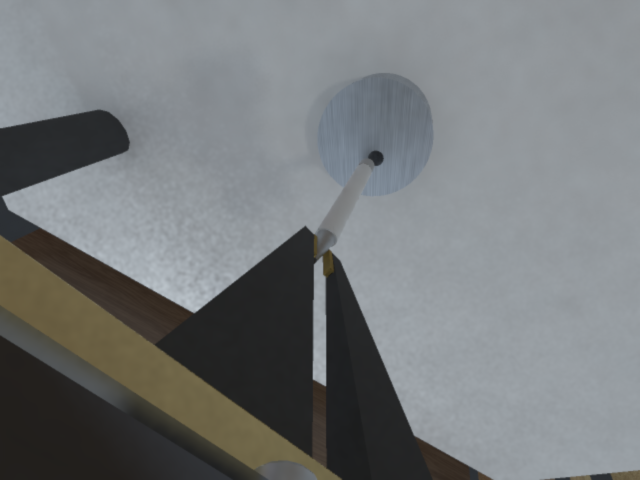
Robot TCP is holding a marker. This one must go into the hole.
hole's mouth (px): (375, 158)
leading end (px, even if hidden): (367, 165)
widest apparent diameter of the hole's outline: 16 px
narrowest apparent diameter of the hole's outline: 15 px
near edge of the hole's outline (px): (379, 151)
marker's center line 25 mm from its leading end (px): (358, 180)
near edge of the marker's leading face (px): (369, 159)
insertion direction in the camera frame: [0.30, -0.56, 0.77]
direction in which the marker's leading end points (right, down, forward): [0.35, -0.59, 0.73]
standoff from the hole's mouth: 8.0 mm
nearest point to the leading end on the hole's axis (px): (374, 162)
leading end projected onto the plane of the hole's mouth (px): (368, 161)

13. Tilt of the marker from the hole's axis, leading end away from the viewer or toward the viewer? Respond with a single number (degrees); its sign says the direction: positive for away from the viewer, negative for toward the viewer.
-3.2

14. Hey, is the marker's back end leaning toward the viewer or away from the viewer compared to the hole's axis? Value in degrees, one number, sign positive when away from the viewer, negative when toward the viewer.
3.2

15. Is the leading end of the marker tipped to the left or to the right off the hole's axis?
right

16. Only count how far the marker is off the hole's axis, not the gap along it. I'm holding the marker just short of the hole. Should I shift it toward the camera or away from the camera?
I should shift it toward the camera.

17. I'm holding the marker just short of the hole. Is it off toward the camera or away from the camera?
It's off away from the camera.

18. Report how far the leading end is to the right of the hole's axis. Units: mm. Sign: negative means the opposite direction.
-3.7
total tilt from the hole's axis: 3.7°
